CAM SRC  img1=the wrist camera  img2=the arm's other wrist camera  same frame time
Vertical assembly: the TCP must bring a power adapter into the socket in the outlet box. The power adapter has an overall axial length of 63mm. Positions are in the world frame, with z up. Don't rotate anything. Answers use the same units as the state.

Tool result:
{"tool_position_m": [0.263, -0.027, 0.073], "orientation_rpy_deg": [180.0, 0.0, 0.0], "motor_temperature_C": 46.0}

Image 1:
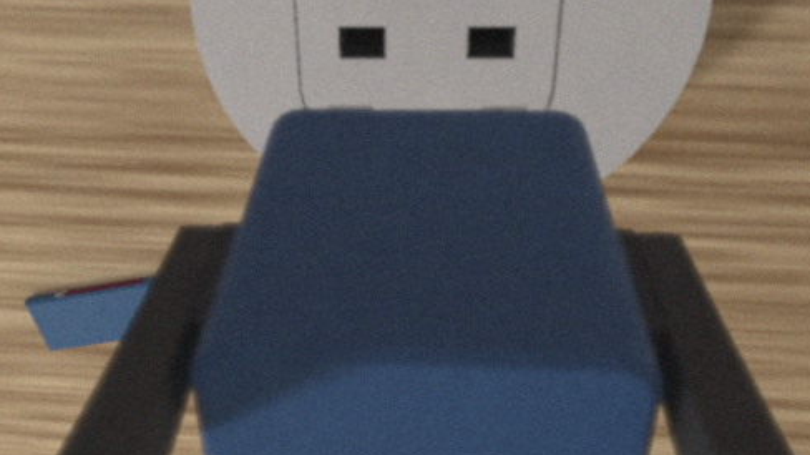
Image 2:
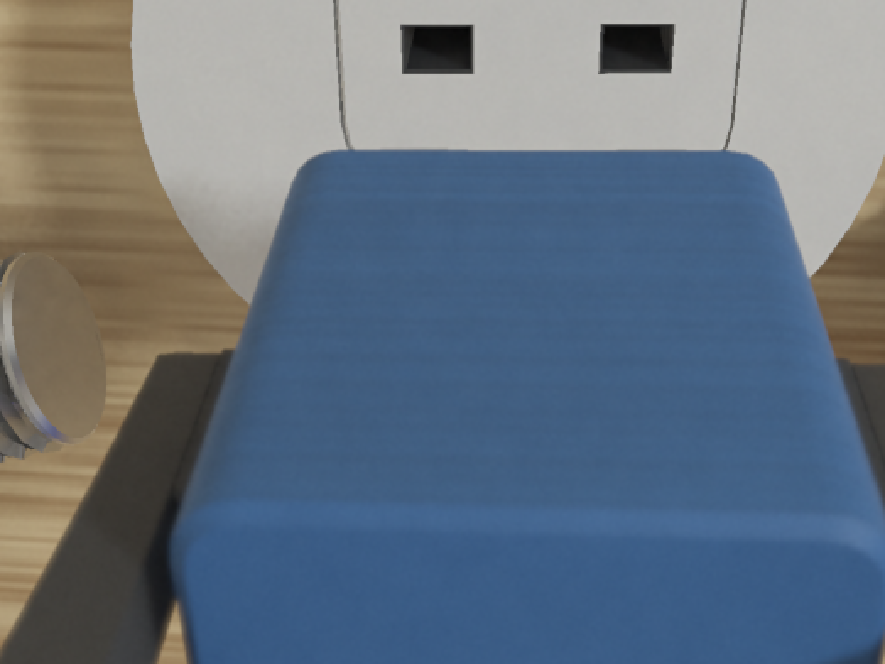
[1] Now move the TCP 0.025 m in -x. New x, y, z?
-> [0.238, -0.027, 0.073]
